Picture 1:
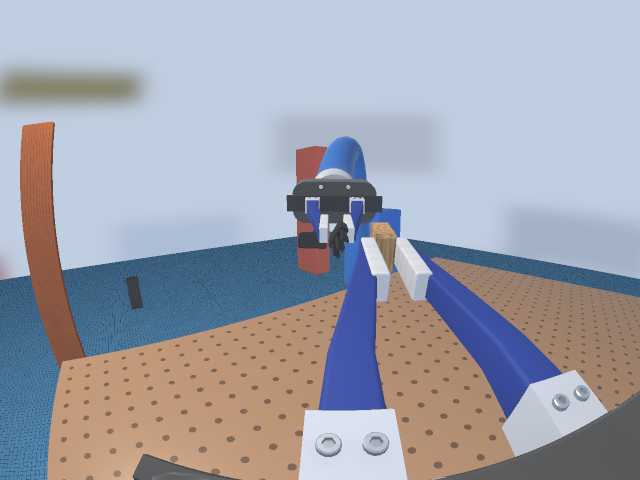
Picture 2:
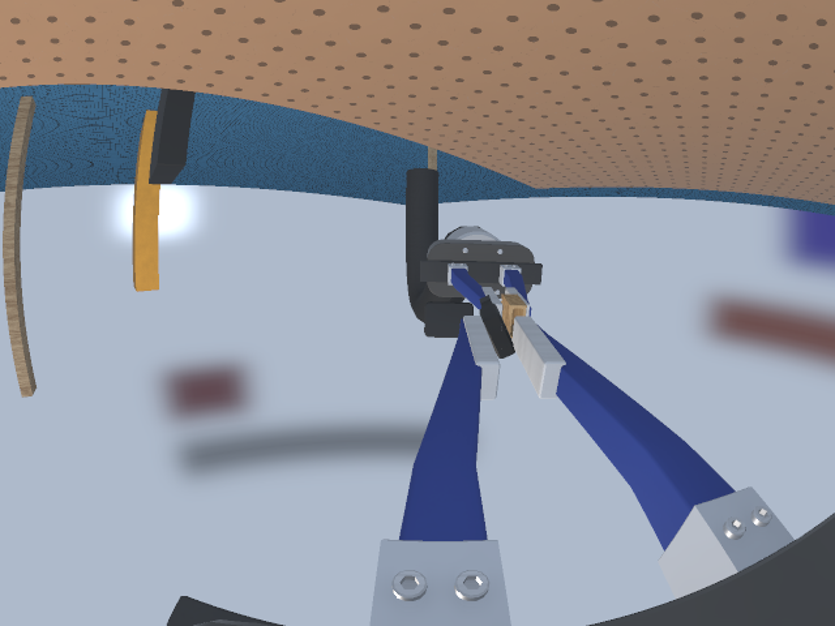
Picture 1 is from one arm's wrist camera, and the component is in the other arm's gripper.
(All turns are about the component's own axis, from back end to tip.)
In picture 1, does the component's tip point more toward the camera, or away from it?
toward
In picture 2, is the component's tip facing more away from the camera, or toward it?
away
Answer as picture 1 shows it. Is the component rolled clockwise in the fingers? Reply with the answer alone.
yes
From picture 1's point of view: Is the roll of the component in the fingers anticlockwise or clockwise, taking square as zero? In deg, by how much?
clockwise, 28 degrees
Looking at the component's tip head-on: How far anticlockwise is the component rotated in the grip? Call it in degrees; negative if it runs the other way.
-28
